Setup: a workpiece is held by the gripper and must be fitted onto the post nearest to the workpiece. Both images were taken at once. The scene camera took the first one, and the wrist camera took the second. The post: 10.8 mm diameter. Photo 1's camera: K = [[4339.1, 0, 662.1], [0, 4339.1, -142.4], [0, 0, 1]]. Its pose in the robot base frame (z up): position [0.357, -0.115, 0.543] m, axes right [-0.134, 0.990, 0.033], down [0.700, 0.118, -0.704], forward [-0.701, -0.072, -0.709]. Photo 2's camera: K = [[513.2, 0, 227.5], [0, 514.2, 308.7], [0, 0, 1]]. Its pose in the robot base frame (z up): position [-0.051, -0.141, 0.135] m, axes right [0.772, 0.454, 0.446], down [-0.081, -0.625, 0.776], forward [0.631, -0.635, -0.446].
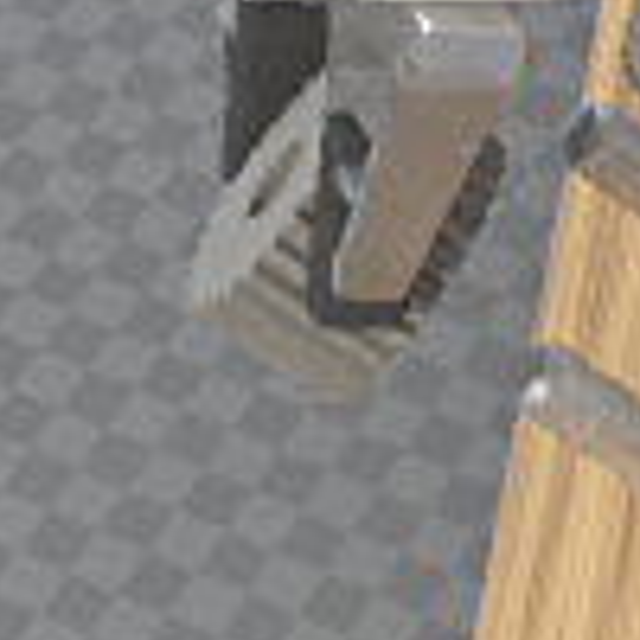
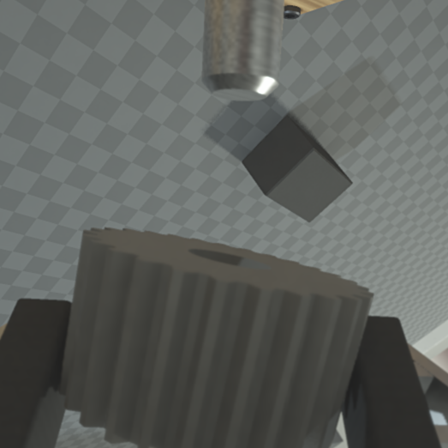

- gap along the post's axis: 23 mm
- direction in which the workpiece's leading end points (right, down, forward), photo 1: [0.79, 0.56, 0.26]
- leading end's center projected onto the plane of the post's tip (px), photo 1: (539, 355)

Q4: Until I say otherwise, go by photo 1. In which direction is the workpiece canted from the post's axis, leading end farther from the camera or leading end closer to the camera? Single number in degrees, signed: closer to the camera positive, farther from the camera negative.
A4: 9
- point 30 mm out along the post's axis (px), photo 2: (227, 304)
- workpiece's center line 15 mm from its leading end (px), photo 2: (209, 355)
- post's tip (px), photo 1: (528, 369)
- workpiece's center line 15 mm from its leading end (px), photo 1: (319, 208)
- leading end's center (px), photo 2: (229, 258)
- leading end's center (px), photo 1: (410, 269)
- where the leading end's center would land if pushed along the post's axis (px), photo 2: (239, 91)
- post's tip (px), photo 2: (239, 95)
